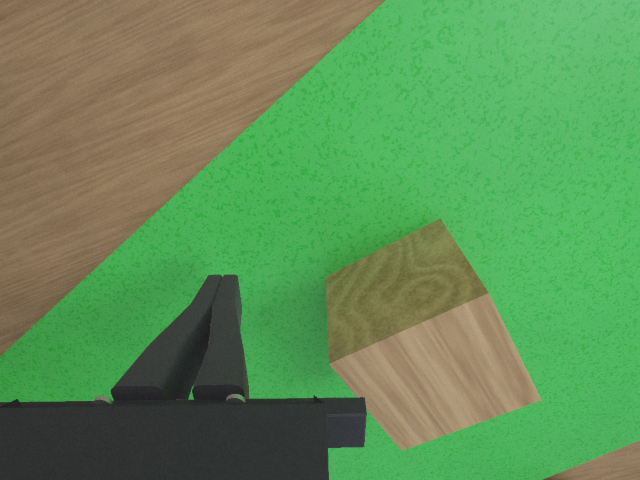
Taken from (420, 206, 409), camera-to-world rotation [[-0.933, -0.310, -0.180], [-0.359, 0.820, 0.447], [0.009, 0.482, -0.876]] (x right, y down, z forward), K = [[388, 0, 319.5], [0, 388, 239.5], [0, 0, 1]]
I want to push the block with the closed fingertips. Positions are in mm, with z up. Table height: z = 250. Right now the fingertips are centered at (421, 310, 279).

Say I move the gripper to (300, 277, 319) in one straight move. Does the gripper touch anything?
Yes.
